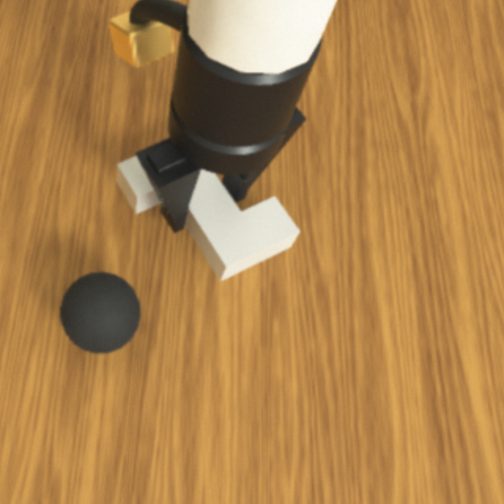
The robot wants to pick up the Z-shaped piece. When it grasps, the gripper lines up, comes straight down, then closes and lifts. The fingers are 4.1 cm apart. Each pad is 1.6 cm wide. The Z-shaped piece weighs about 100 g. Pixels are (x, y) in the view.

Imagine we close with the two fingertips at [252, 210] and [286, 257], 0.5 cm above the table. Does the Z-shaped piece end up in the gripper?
Yes.
